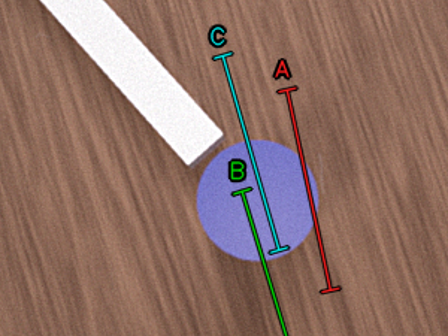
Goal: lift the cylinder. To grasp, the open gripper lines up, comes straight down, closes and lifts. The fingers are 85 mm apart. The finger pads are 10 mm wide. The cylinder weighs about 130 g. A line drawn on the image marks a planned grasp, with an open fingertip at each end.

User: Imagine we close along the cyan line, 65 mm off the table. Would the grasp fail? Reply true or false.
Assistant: true
